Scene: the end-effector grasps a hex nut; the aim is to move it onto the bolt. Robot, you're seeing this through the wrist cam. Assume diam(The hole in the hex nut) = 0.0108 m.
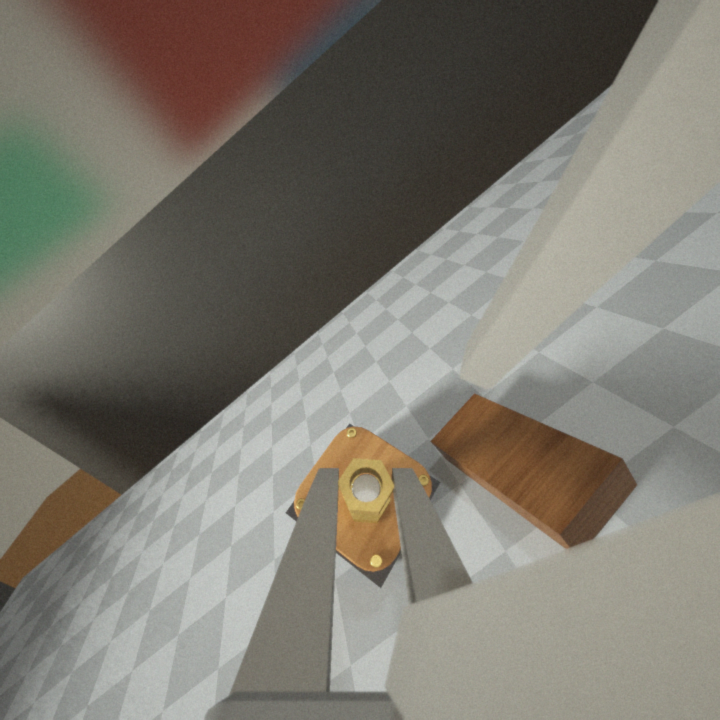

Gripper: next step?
It's lined up and straight, so push it straight on.

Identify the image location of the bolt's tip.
(366, 488)

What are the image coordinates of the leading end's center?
(366, 489)

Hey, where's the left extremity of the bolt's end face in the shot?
(352, 488)

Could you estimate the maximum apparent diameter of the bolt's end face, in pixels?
29 px

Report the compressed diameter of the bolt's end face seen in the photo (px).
28 px

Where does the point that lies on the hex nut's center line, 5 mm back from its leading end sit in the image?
(366, 486)

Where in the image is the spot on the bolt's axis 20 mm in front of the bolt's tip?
(365, 475)

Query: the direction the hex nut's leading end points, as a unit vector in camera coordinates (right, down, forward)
[0.04, 0.49, 0.87]

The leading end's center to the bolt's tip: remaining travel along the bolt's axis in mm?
Hard to tell from nearly end-on: about 0 to 9 mm. A look from the side would help.

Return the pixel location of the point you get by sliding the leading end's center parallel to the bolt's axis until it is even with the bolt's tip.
(366, 489)

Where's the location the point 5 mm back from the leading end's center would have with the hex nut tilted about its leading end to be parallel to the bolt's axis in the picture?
(365, 486)

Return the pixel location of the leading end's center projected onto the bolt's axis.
(366, 487)
